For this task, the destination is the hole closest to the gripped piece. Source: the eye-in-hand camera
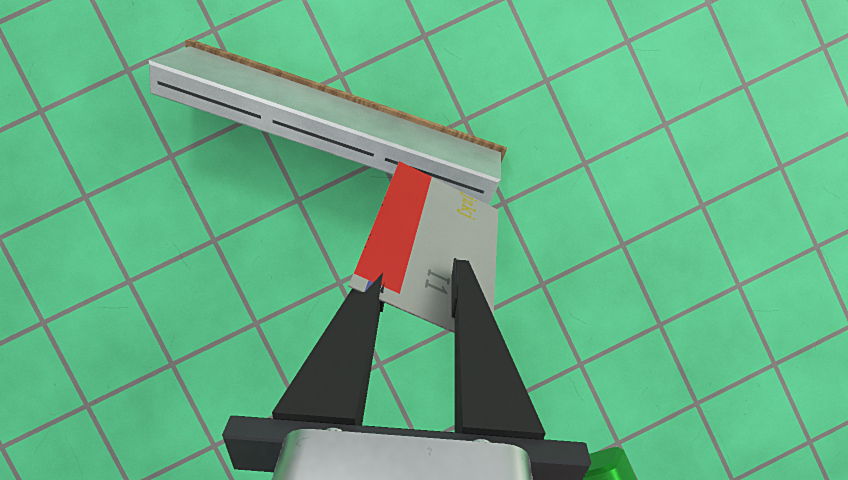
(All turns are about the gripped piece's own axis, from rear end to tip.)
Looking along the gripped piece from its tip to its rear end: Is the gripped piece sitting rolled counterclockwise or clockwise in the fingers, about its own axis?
counterclockwise
